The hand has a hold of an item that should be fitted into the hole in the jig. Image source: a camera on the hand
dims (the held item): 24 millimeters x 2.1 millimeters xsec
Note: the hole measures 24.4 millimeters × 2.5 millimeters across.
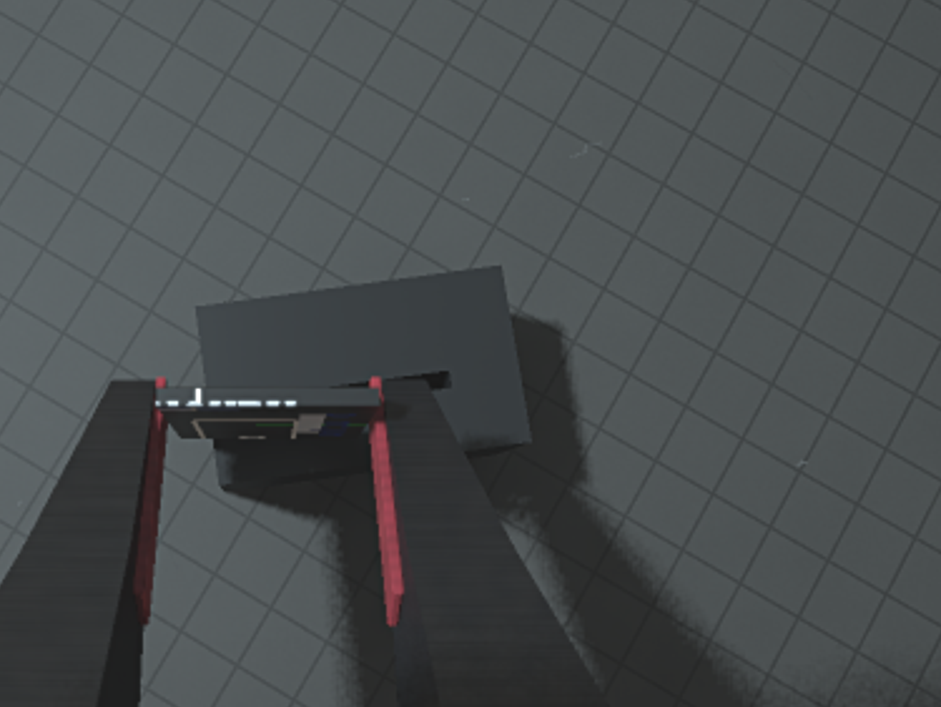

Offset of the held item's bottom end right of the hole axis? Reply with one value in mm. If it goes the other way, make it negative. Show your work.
Lower end at (268, 430), hole at (364, 390)
Gap along the axis ≈ 3.7 mm
Pushed straight in, it lands at (268, 433)
Its miss has a component of 96.4 px left
Scale that way ≈ 7.14 px/mm
Offset = 96.4 / 7.14 = 13.5 mm
Answer: -13.5

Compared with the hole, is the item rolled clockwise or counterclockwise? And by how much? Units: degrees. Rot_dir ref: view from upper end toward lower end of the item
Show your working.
Across its lower end, its midline runs from (180, 430) to (356, 430)
Matched to the hole, that would run from (181, 442) to (355, 418)
So it's rolled about 8° clockwise
Answer: Clockwise, 8 degrees

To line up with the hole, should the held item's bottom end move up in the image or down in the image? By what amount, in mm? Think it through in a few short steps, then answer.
Lower end at (268, 430), hole at (364, 390)
Gap along the axis ≈ 3.7 mm
Pushed straight in, it lands at (268, 433)
Its miss has a component of 42.7 px down in the image
Scale that way ≈ 7.08 px/mm
Offset = 42.7 / 7.08 = 6.0 mm
Answer: Up, 6.0 mm

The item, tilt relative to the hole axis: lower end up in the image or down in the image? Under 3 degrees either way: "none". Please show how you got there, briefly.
Lower end at (268, 430)
30 mm back along its center line: (268, 399)
If it were straight, that would be at (269, 403)
The difference has a component of 4.2 px up in the image
At about 9.15 px/mm, that's 4.2 / 9.15 = 0.5 mm
Its upper end leans asin(0.5 / 30) = 1° that way, so its lower end points down in the image
Answer: none
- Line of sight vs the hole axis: 9 degrees
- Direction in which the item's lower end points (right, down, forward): [0.00, 0.14, 0.99]
